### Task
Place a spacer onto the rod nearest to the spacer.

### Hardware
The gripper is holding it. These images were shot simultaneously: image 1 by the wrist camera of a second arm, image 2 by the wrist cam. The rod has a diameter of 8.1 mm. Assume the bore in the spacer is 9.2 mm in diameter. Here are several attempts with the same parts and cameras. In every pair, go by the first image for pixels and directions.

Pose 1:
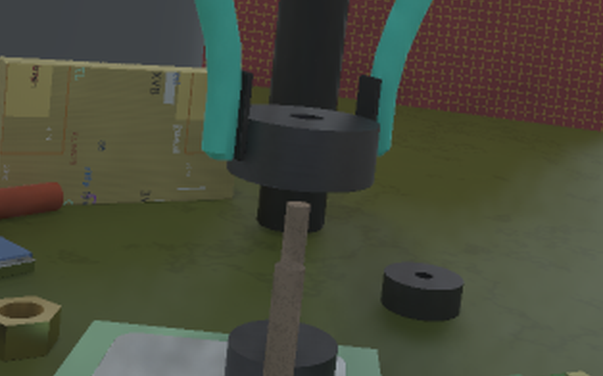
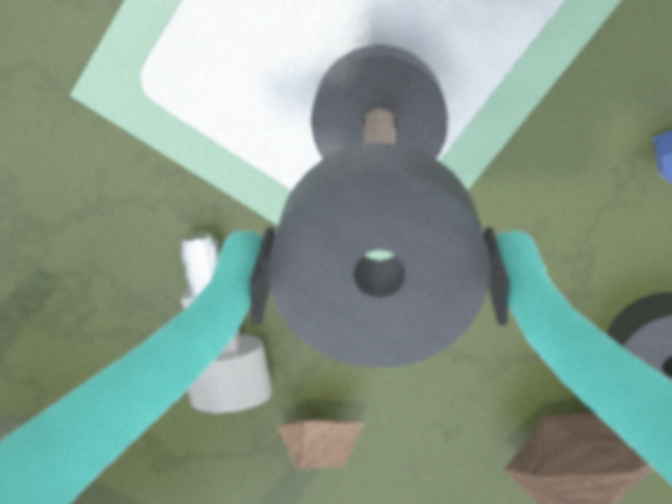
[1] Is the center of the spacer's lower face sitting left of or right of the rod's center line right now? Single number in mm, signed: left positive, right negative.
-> 0.0
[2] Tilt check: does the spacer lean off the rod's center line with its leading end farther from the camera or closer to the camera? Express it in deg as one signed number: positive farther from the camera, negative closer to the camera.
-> 0
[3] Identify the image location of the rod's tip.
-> (290, 266)
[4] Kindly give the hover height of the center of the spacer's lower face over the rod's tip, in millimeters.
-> 24.9 mm

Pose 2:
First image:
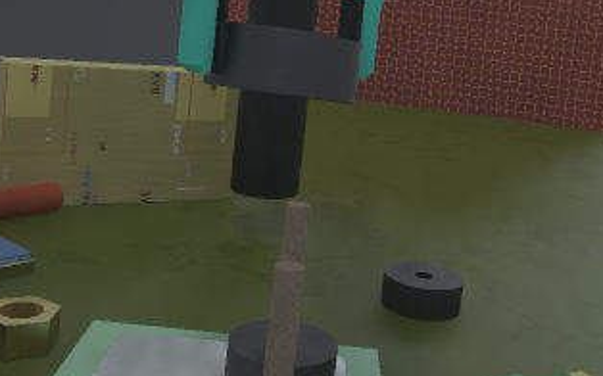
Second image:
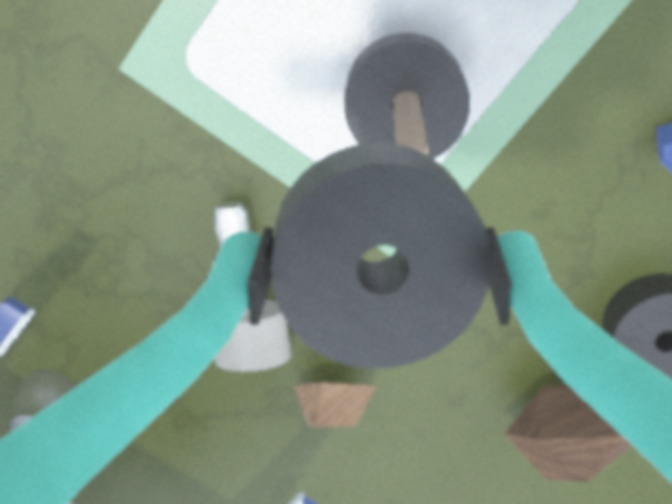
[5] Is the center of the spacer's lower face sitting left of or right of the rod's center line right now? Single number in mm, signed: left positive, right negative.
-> +7.7
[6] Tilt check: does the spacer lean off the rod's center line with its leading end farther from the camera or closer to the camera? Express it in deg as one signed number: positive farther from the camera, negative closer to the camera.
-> -7
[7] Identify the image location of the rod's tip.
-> (290, 266)
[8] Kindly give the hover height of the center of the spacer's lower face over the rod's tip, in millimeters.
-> 45.9 mm

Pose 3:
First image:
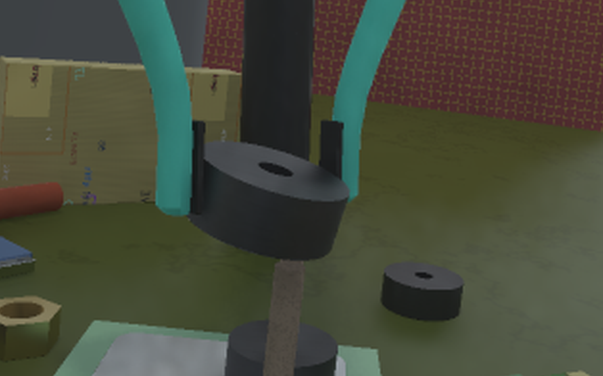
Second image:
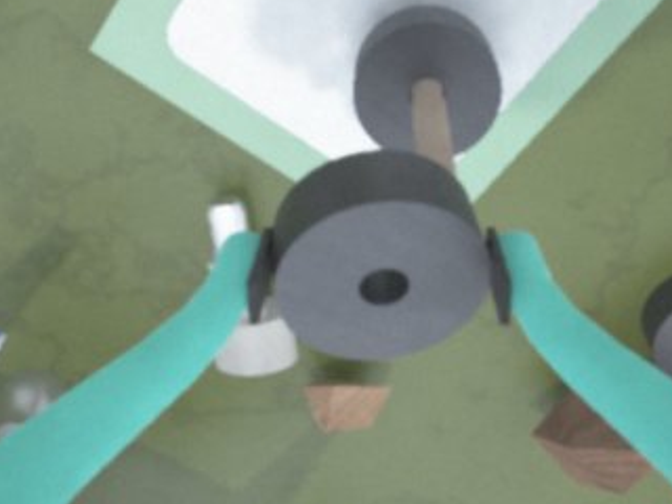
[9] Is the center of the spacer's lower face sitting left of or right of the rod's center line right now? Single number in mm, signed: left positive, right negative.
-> +9.3
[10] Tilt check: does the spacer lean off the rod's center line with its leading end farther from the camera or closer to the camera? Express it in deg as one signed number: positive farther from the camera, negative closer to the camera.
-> +3
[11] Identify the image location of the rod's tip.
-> (290, 266)
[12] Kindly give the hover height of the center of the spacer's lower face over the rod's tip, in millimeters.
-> 12.8 mm
